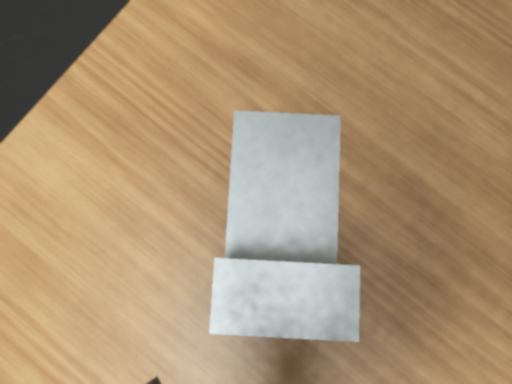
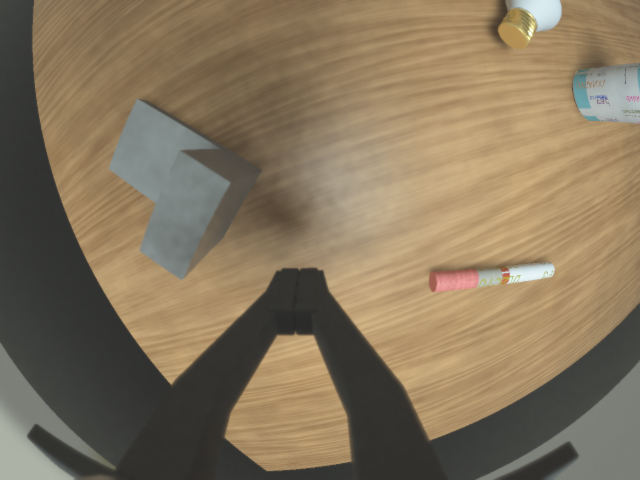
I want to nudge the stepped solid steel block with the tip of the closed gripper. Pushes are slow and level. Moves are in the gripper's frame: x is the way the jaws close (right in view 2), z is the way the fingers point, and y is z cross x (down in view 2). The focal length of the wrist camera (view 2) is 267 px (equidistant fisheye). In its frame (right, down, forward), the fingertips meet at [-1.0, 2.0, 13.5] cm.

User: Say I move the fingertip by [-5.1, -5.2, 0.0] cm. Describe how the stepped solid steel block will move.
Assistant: It slides, and turns counterclockwise by about 20° (seen from above).

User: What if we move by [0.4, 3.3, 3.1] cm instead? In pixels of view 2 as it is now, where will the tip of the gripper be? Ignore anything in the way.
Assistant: [310, 301]

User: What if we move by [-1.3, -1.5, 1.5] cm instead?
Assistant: [276, 241]

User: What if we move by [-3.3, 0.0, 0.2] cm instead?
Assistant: [238, 277]

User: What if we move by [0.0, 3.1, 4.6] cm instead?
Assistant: [305, 288]

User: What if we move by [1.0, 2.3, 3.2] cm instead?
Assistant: [320, 287]

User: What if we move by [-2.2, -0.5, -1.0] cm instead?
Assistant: [252, 279]

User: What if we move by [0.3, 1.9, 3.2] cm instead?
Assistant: [308, 281]

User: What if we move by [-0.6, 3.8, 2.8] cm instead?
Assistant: [296, 309]
